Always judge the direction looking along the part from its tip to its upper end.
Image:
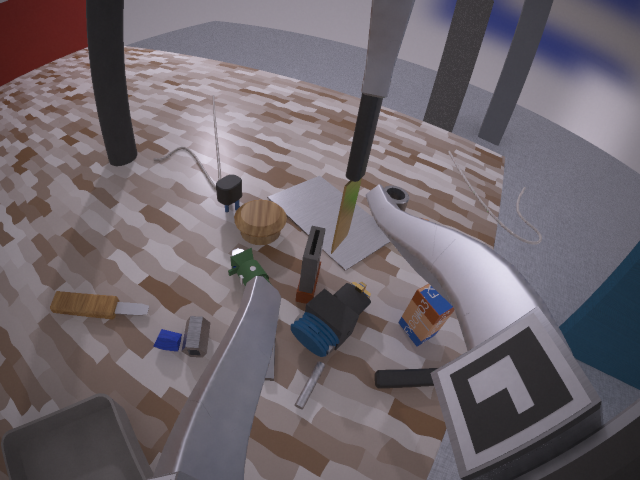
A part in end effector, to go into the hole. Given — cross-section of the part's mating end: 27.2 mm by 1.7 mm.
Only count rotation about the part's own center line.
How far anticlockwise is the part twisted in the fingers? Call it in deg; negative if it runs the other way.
21.5
